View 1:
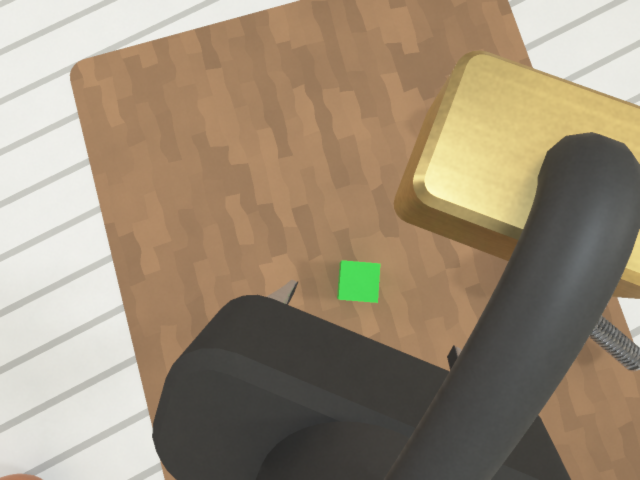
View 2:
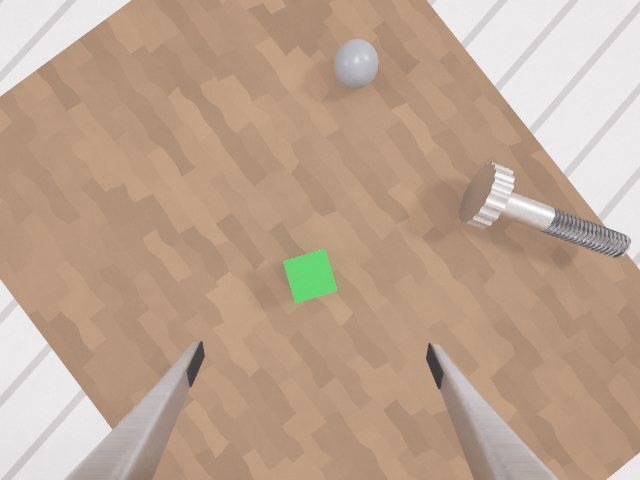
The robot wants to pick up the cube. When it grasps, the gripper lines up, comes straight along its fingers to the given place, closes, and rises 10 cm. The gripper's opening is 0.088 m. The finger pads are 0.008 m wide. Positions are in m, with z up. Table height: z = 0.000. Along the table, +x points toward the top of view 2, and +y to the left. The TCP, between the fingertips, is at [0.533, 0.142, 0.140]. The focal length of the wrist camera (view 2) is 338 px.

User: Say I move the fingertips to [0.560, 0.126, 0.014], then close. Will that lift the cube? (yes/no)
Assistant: yes
